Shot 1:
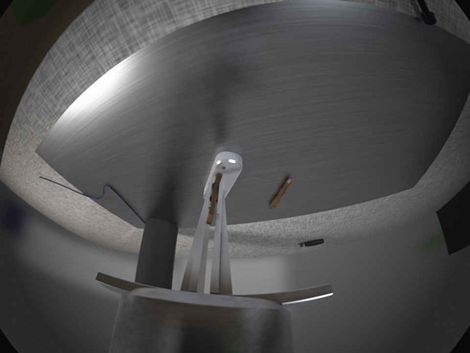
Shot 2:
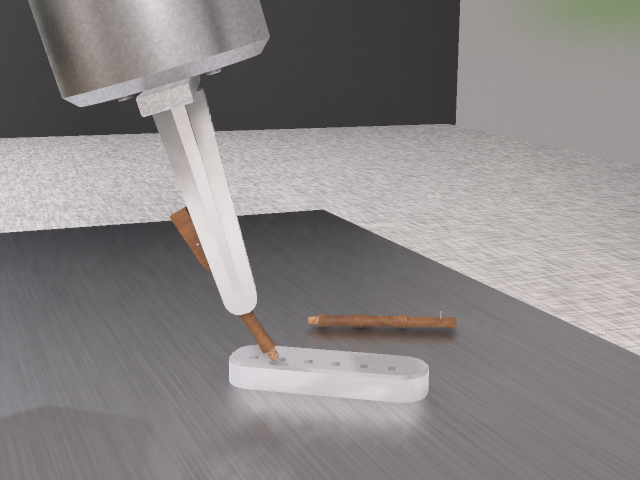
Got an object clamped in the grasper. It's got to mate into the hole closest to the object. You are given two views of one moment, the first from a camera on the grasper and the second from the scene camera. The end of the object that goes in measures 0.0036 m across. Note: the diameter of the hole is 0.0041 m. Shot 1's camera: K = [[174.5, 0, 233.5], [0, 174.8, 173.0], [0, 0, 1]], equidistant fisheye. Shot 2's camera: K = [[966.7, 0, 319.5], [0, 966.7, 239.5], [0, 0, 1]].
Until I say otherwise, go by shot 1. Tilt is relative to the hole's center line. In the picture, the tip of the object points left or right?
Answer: right
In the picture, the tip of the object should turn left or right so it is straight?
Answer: left
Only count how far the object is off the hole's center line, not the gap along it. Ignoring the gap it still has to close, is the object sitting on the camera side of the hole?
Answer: Yes
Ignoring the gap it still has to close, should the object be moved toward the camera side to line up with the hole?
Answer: No
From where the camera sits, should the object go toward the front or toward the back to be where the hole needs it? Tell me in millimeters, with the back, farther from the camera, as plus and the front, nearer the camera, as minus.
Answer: +2 mm
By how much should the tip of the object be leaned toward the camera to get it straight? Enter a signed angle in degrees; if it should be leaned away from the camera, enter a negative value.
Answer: 32°
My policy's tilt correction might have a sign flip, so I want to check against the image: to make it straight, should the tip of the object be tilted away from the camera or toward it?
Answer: The tip should be tilted toward the camera.
